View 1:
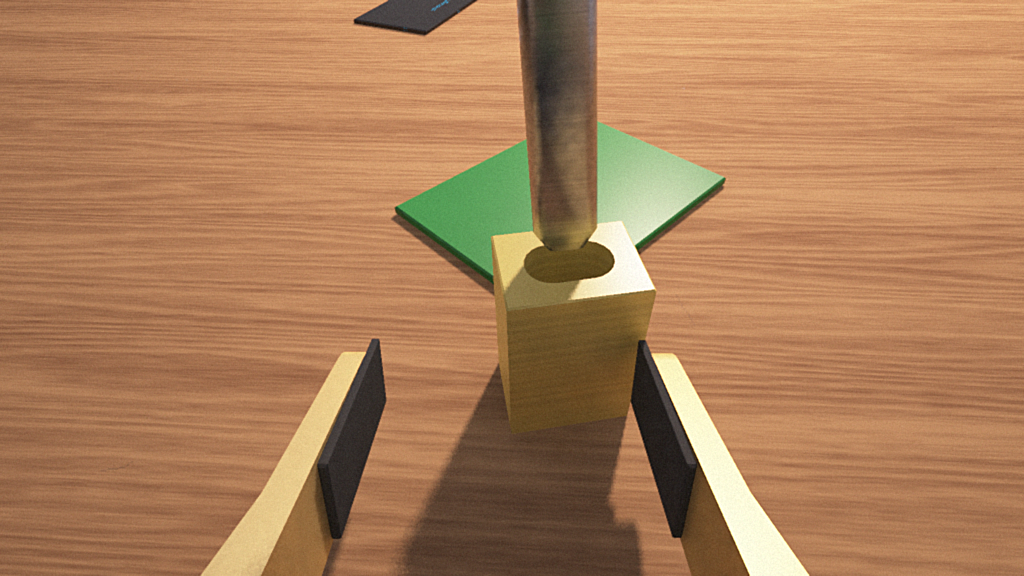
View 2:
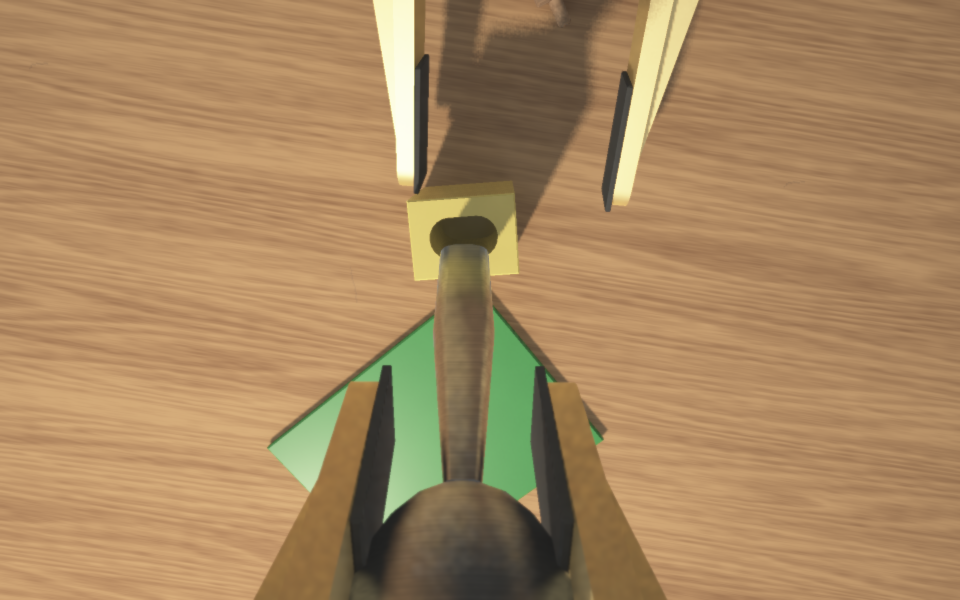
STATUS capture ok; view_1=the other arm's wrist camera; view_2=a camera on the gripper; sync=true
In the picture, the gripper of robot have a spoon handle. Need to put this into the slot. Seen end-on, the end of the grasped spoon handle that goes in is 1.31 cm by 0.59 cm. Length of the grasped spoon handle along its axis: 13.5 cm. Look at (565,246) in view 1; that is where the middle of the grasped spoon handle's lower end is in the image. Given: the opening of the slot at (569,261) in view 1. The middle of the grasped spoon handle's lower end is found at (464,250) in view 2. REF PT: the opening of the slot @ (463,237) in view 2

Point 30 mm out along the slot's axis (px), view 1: (578,127)
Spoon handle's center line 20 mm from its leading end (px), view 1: (562,152)
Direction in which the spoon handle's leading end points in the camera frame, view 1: [0.07, 0.84, 0.54]
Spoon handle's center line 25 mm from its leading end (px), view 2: (464,289)
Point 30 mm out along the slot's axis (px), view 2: (456,258)
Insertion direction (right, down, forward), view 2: [0.03, -0.25, 0.97]
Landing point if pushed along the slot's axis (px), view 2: (464,249)
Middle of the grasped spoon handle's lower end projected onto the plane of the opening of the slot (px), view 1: (565,250)
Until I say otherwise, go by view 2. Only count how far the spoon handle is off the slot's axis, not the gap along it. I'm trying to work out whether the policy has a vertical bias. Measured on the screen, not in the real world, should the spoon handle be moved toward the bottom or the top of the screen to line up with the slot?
Top
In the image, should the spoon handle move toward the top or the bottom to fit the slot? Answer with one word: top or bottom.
top
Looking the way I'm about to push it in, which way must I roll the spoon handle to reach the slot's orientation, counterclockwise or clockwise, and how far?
Counterclockwise, 5.4°.
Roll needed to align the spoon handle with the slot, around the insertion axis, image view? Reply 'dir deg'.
ccw 5.4
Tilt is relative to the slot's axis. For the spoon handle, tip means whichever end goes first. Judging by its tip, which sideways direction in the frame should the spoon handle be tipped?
Right
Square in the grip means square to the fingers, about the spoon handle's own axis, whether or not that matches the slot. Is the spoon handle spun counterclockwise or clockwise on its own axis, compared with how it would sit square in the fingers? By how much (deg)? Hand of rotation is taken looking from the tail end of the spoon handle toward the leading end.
0.0°
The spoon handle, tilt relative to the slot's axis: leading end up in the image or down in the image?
Up
